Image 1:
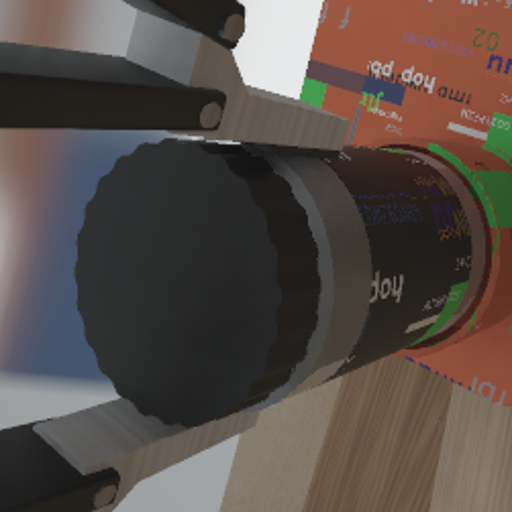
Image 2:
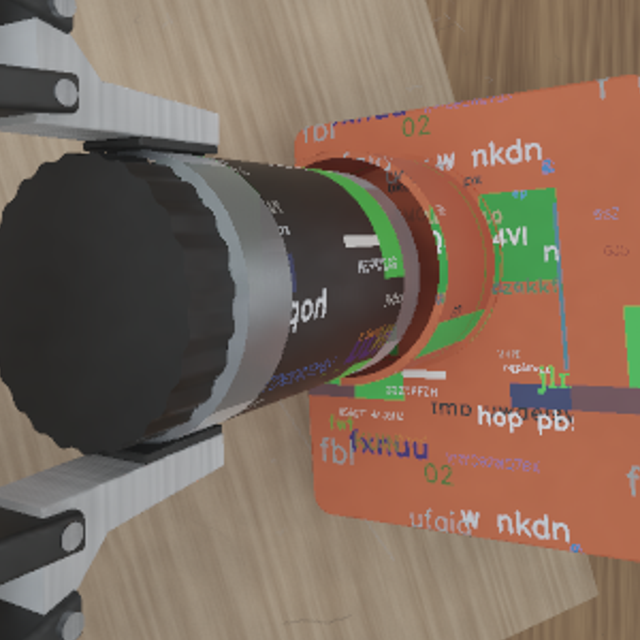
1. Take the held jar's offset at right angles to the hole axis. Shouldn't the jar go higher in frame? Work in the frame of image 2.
Yes
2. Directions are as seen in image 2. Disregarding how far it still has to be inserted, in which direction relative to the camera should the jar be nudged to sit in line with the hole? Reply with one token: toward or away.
toward
